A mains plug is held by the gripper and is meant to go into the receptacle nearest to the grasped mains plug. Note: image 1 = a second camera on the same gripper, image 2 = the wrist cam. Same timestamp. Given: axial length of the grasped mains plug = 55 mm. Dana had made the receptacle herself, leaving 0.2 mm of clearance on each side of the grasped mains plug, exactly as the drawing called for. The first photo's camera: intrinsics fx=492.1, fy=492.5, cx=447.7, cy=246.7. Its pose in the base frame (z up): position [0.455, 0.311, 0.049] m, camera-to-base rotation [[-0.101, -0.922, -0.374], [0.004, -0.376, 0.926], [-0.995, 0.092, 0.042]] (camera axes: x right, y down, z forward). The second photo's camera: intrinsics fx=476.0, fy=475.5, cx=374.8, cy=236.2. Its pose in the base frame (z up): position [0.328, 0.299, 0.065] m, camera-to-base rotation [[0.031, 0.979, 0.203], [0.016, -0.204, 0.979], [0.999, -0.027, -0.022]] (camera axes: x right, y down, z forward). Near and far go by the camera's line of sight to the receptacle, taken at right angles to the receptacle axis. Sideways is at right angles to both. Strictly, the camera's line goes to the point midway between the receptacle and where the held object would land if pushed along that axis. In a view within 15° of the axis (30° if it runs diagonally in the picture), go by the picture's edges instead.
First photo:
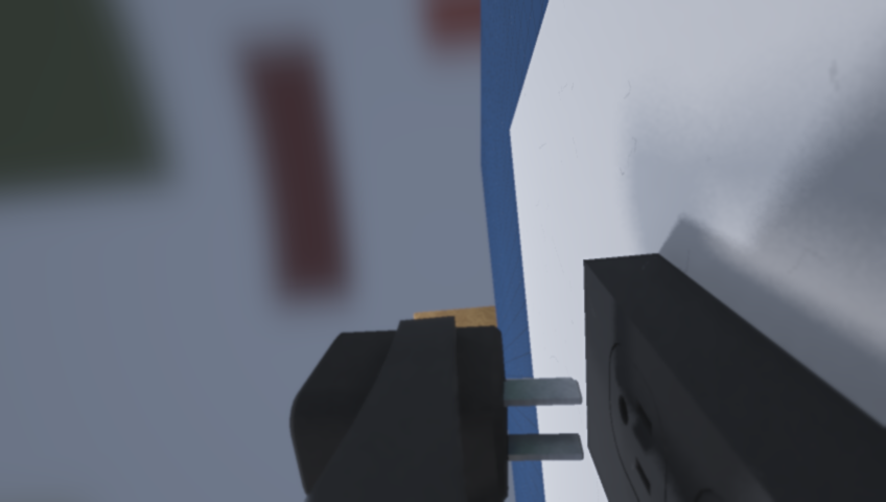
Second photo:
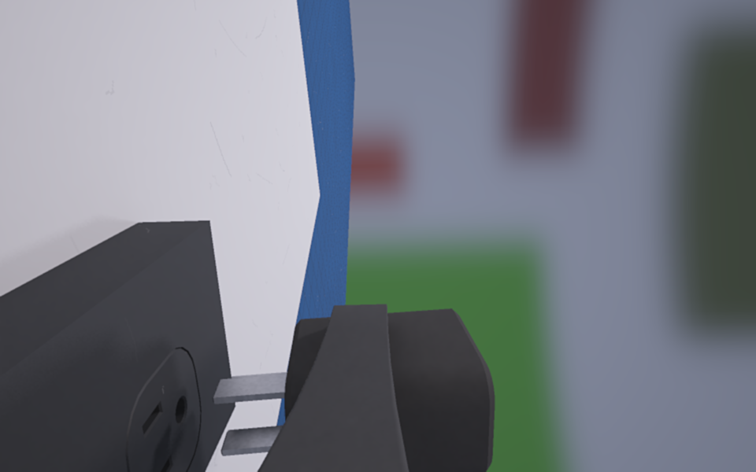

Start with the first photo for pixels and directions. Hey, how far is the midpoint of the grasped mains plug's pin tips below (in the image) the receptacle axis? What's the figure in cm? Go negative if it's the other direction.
-0.54
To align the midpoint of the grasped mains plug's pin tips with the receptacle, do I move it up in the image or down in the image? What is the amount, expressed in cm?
down, 0.54 cm
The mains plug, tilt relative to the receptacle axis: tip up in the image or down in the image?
down
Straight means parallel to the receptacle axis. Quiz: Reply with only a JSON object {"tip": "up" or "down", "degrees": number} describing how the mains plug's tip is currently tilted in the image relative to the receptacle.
{"tip": "down", "degrees": 3.1}
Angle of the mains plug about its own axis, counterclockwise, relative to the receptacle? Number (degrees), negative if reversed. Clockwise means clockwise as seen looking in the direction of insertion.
0.0
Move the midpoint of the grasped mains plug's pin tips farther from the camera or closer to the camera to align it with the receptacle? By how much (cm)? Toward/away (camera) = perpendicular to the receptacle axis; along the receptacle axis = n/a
closer, 0.67 cm
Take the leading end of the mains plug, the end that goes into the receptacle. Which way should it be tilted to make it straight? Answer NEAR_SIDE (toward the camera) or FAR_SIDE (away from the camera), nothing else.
FAR_SIDE
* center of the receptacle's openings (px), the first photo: (633, 428)
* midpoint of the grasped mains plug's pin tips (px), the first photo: (577, 403)
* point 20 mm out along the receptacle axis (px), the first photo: (528, 436)
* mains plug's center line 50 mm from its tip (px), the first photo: (347, 409)
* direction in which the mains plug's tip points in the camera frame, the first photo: [0.99, -0.07, -0.13]
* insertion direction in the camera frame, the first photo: [0.99, -0.09, -0.04]
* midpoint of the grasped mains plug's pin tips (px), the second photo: (225, 402)
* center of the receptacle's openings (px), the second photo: (169, 428)
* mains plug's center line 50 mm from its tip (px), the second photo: (449, 384)
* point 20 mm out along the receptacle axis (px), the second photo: (268, 427)
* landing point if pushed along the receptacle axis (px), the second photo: (186, 403)
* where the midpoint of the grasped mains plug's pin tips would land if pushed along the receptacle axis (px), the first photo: (618, 400)
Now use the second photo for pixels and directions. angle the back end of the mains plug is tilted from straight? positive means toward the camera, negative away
-4.3°
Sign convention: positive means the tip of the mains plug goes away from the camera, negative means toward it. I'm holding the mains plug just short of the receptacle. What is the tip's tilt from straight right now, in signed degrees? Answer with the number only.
-4.3
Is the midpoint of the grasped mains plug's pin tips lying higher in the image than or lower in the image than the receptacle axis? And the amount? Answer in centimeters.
higher, 0.50 cm
